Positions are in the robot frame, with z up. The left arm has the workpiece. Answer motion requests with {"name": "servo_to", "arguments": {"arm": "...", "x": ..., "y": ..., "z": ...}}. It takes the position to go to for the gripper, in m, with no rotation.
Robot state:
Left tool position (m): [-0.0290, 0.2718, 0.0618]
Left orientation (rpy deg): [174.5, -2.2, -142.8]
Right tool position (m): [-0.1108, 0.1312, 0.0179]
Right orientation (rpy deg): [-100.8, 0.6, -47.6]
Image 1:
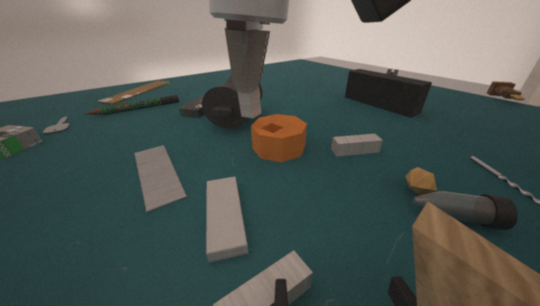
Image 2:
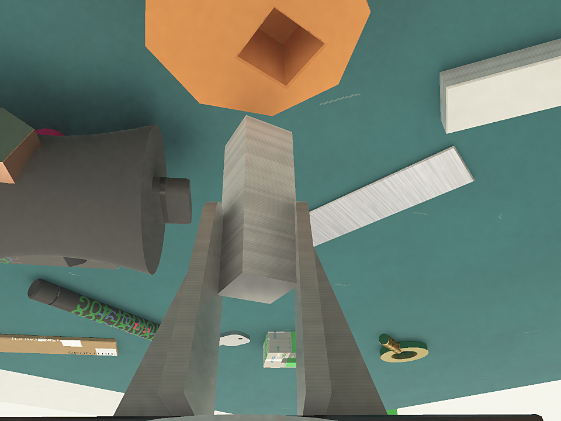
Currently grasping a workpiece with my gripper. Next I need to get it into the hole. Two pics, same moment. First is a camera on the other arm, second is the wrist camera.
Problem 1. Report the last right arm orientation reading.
[-100.8, 0.6, -47.6]
